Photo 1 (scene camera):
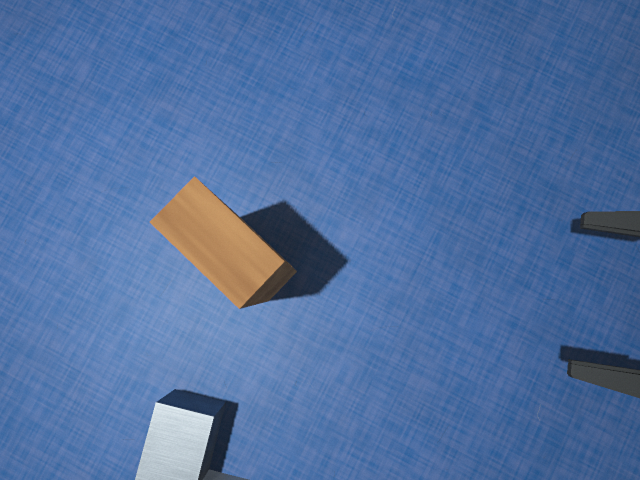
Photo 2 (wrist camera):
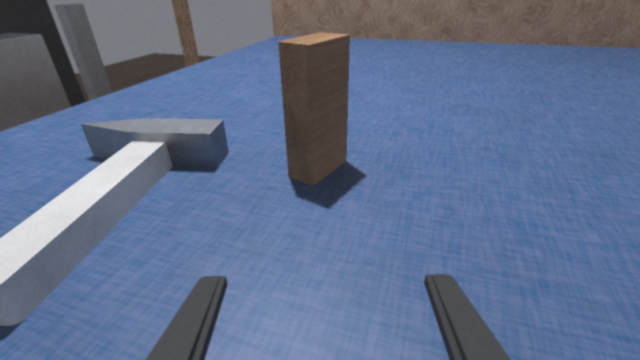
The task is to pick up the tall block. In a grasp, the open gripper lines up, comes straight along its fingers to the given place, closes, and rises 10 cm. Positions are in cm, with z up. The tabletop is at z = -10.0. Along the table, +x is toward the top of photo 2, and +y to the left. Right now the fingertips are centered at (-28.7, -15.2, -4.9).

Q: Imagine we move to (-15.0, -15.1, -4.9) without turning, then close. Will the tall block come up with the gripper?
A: No

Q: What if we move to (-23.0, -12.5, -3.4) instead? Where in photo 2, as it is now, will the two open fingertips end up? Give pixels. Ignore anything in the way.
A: (192, 161) and (334, 160)

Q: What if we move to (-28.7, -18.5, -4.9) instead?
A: (326, 278) and (524, 276)

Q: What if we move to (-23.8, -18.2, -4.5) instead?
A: (318, 188) and (463, 187)
